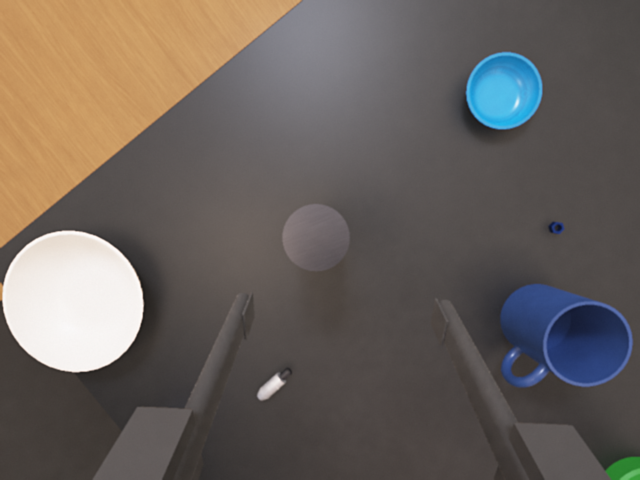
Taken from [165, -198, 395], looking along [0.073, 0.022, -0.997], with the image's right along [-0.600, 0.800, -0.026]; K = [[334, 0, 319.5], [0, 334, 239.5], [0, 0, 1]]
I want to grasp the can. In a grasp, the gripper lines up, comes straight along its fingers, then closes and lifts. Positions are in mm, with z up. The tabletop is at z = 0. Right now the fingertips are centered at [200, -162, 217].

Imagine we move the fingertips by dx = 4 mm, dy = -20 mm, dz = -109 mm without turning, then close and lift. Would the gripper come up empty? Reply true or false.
true

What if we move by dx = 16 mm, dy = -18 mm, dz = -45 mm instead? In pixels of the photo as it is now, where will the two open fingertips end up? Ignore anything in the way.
[233, 290] and [376, 294]

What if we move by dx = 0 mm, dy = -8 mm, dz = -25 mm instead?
[252, 286] and [410, 291]

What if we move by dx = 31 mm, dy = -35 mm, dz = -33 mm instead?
[194, 296] and [344, 301]

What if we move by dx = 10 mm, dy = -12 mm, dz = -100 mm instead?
[261, 274] and [376, 278]

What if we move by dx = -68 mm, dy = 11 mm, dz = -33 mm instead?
[342, 217] and [498, 221]

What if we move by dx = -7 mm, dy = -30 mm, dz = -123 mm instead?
[261, 242] and [368, 245]

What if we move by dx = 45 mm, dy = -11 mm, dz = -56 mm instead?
[222, 323] and [356, 328]

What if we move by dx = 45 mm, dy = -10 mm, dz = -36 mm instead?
[214, 334] and [361, 340]
